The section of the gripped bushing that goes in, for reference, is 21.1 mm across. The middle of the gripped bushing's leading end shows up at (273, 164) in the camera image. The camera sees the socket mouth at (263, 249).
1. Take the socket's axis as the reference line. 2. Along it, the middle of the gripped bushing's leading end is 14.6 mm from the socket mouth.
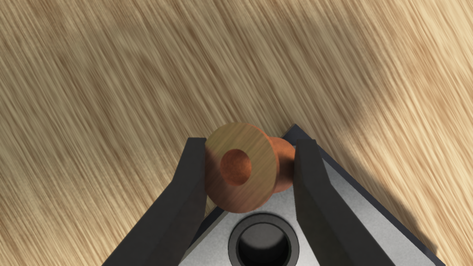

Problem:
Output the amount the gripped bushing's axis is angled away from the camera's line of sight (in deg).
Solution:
25.8 deg

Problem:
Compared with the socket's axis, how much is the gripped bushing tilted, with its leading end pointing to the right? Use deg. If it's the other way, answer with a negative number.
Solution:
29.3

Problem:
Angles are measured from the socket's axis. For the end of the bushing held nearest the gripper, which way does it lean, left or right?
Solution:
left

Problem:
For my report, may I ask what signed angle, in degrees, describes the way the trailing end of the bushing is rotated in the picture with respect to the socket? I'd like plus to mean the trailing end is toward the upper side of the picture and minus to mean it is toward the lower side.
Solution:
+4.5°

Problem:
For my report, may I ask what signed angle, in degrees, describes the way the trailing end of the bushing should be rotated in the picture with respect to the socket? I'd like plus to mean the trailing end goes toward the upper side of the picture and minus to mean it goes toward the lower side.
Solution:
-4.5°

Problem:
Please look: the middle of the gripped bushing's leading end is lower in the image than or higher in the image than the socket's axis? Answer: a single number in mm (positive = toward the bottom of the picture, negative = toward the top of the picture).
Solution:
-38

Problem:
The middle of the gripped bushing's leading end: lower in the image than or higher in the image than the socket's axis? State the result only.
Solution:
higher

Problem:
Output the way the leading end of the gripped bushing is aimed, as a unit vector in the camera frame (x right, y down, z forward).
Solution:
[0.52, 0.05, 0.85]

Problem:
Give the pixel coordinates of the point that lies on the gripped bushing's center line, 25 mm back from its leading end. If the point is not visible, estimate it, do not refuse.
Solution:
(239, 167)

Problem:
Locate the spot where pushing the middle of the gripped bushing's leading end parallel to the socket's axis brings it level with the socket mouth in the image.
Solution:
(271, 160)
